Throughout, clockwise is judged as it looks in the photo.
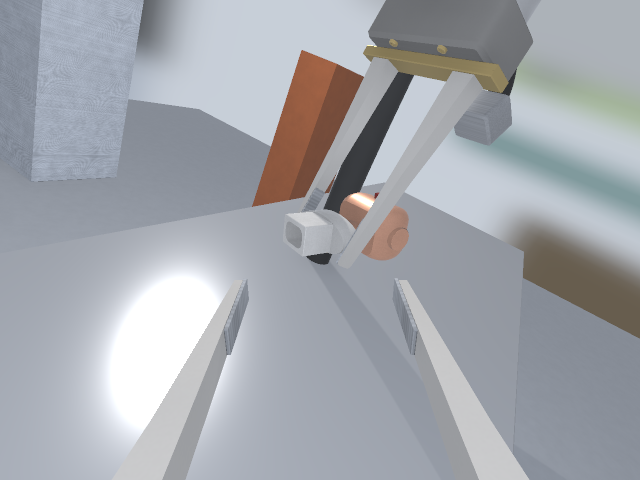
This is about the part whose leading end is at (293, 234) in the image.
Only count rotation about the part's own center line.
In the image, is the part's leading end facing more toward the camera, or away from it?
Toward
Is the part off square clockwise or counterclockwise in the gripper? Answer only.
Counterclockwise
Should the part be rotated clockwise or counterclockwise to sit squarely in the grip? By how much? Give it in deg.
5.2° clockwise
